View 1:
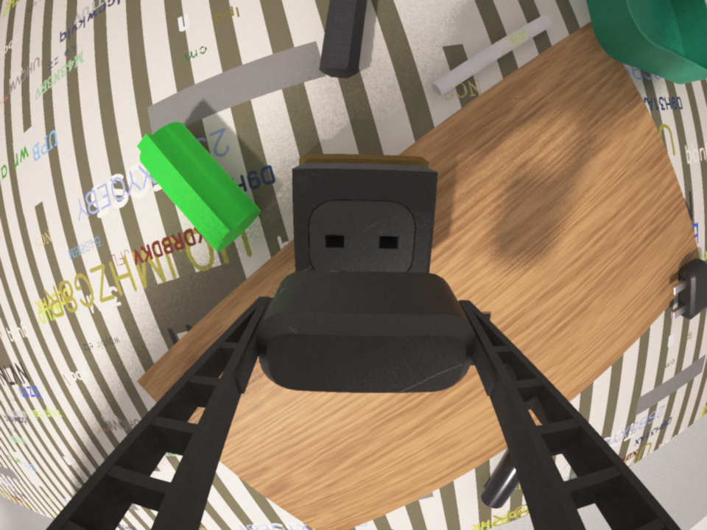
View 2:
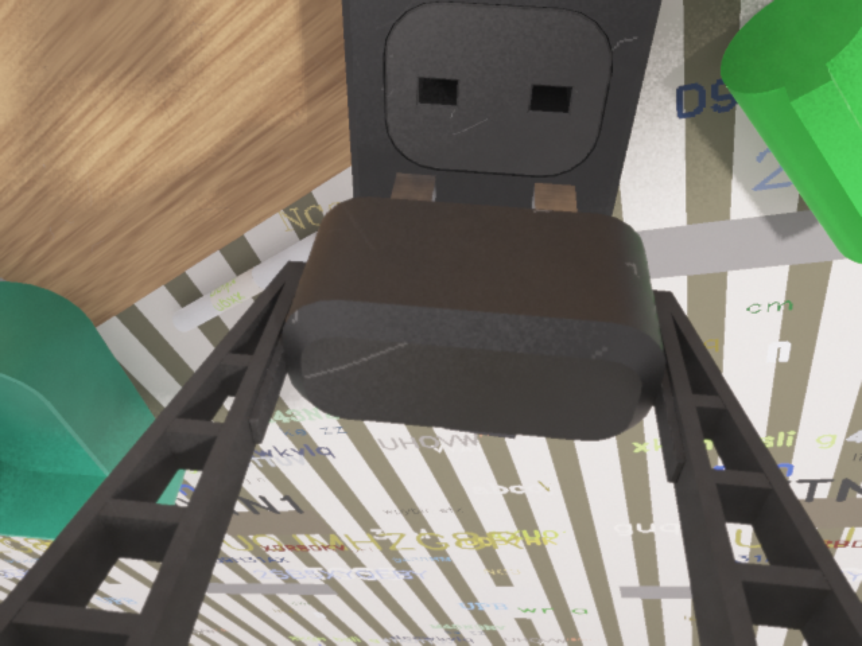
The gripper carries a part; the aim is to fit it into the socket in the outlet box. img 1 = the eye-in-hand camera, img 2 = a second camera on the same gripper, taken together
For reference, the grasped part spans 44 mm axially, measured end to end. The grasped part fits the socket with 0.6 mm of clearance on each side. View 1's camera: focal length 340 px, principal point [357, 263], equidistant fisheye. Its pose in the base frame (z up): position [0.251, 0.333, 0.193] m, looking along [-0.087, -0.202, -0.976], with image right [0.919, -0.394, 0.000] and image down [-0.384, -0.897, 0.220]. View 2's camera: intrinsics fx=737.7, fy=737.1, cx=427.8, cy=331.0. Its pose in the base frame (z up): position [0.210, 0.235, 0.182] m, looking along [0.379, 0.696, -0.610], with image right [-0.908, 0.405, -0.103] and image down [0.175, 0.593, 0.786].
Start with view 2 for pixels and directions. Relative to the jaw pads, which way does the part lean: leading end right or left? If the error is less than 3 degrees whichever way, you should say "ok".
ok
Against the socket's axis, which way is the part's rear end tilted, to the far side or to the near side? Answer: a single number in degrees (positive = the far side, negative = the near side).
0.0
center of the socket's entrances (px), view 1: [361, 242]
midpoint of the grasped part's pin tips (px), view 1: [363, 276]
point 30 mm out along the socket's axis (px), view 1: [362, 270]
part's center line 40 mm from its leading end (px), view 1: [366, 353]
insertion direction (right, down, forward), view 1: [0.00, -0.36, 0.93]
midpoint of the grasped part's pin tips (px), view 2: [484, 188]
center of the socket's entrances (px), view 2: [493, 96]
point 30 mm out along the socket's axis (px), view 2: [487, 178]
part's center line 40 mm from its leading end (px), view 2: [469, 366]
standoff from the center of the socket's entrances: 3.4 cm
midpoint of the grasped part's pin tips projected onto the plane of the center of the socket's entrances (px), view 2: [492, 93]
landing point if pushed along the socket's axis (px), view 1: [362, 243]
